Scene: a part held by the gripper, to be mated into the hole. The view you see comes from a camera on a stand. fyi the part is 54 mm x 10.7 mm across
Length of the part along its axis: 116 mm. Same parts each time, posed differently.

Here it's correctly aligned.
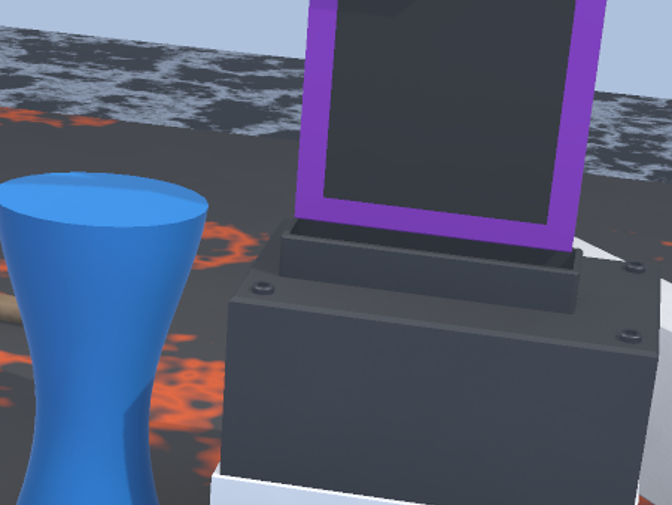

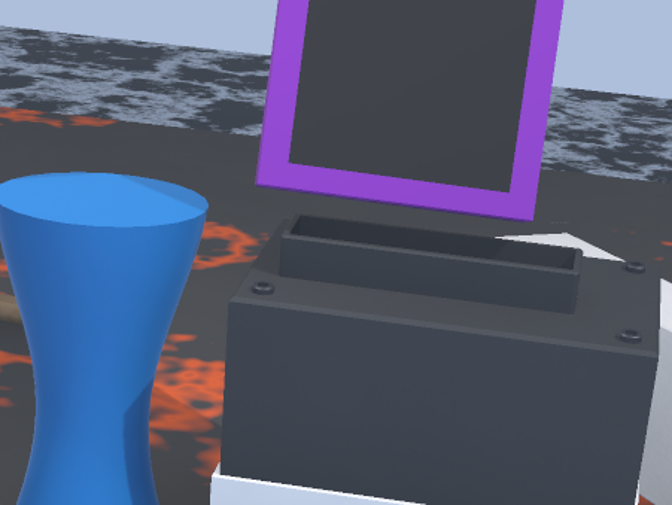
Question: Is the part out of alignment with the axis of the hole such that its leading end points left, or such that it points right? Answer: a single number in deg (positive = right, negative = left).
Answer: -2
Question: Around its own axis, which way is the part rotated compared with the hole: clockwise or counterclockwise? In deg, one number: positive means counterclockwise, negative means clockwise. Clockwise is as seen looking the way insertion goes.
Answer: 13
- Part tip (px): [392, 204]
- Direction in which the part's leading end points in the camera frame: [-0.13, 0.99, 0.10]
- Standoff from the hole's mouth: 6 mm

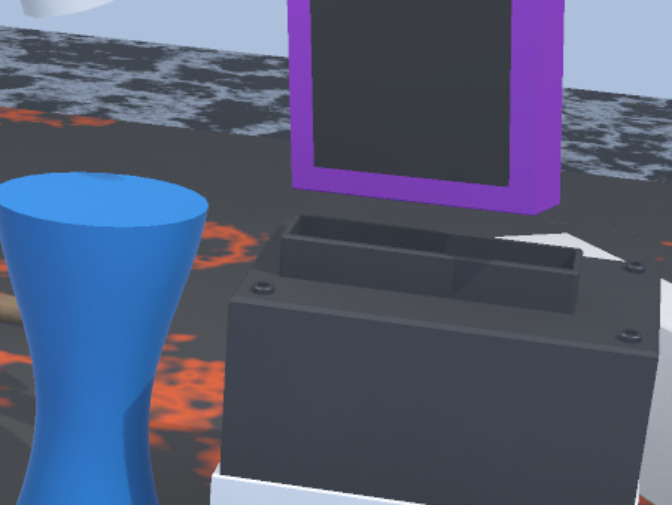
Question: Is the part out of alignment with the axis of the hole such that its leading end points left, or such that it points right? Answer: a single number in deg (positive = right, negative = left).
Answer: 6
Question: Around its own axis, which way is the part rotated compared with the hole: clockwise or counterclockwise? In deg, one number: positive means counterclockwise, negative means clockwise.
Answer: -23
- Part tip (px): [422, 197]
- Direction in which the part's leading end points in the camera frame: [0.02, 0.94, 0.34]
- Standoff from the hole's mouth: 8 mm

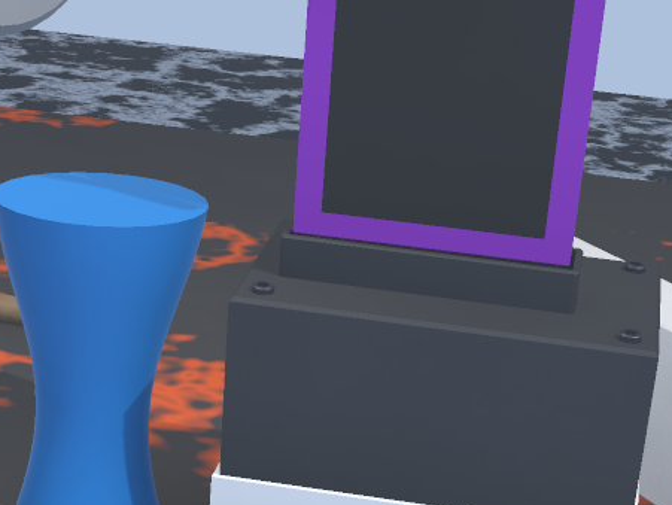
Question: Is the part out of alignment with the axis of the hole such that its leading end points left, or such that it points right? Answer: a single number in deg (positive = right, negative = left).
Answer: 0
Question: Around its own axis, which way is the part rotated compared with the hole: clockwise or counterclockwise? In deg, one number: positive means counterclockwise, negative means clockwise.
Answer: 0
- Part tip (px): [432, 241]
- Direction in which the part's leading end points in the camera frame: [-0.07, 0.90, 0.43]
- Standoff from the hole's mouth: 0 mm

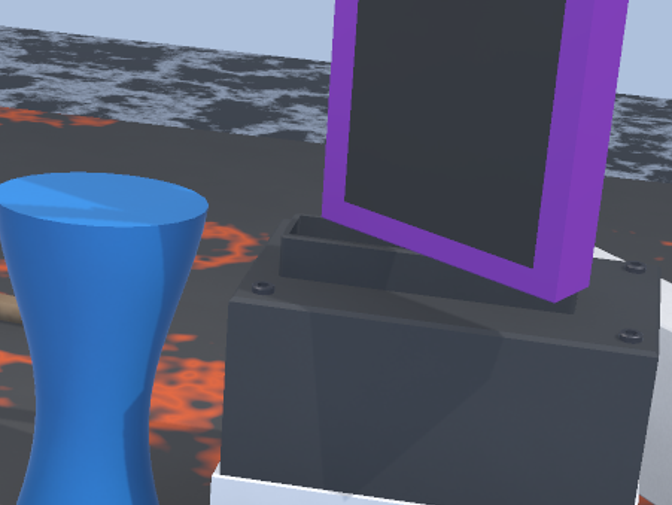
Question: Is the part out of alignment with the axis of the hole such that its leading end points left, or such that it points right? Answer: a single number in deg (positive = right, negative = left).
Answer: 0
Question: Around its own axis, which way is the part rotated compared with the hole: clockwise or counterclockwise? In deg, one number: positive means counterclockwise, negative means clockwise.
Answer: -30
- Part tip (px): [450, 252]
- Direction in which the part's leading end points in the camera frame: [-0.06, 0.88, 0.47]
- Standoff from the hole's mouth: 5 mm

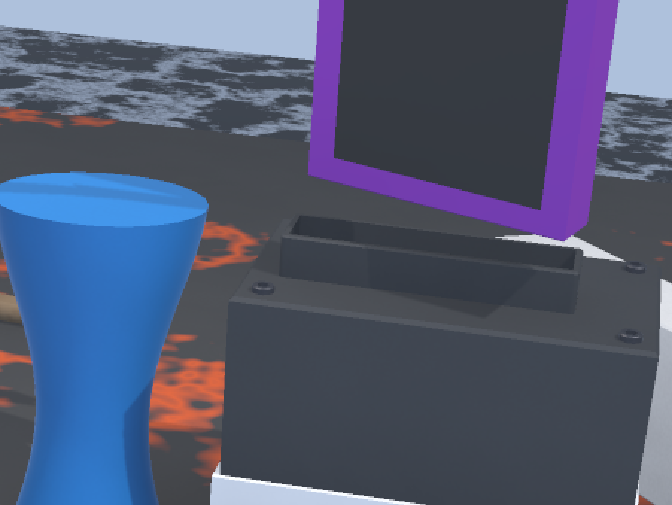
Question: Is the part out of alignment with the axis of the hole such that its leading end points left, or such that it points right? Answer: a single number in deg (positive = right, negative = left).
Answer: 0
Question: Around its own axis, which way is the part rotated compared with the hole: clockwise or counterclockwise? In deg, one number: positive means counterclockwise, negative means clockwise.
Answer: -20
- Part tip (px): [444, 200]
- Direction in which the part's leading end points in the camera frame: [-0.06, 0.88, 0.48]
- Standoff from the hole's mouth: 11 mm

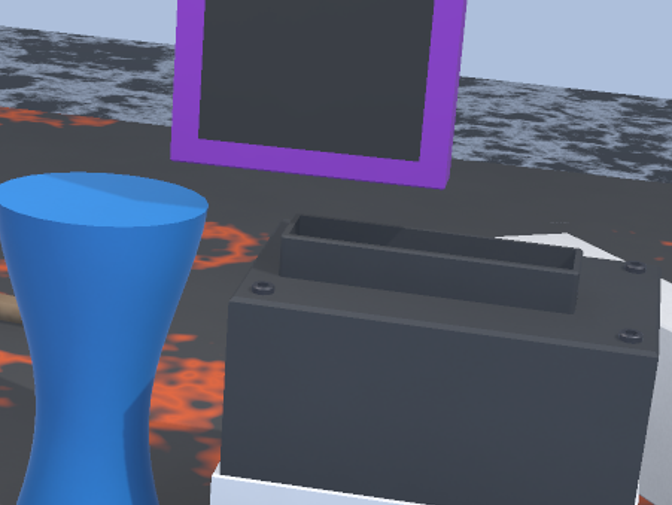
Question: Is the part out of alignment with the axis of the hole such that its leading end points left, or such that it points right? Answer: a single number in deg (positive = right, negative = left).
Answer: 0
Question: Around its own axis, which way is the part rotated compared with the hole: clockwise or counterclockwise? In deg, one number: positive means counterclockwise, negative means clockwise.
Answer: 1
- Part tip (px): [310, 170]
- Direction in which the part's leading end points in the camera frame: [-0.07, 0.93, 0.36]
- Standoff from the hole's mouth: 11 mm
